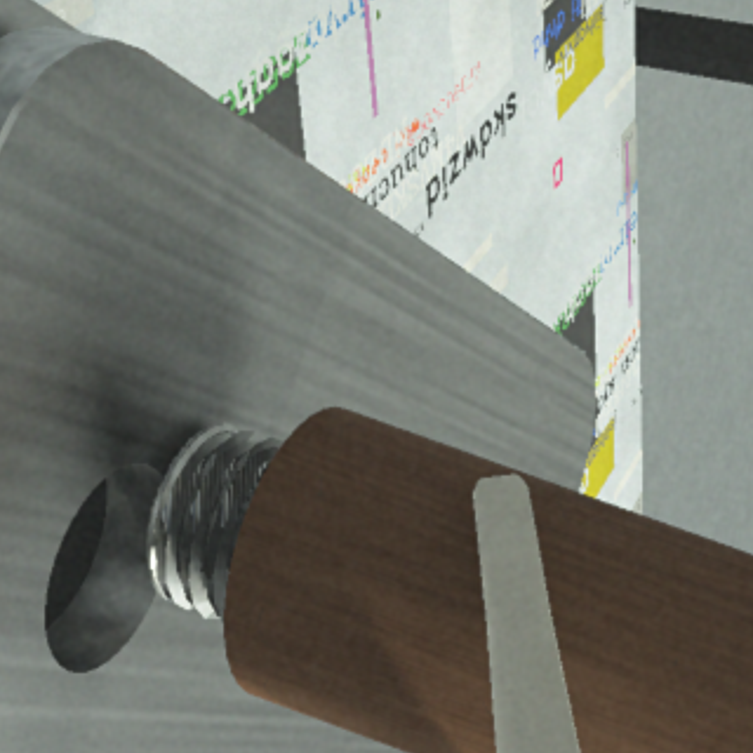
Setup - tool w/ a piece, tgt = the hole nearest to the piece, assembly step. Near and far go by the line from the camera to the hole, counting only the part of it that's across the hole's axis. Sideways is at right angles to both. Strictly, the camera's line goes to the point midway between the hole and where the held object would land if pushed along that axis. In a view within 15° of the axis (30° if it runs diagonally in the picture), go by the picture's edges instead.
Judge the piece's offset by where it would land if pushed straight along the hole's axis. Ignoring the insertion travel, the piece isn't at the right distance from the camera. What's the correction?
Bring it closer to the camera.

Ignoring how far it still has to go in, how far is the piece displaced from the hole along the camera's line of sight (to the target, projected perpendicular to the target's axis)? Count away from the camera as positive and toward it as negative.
+8.2 mm

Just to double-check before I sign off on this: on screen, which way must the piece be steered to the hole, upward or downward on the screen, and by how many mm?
Downward, 6.7 mm

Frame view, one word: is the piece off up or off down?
up
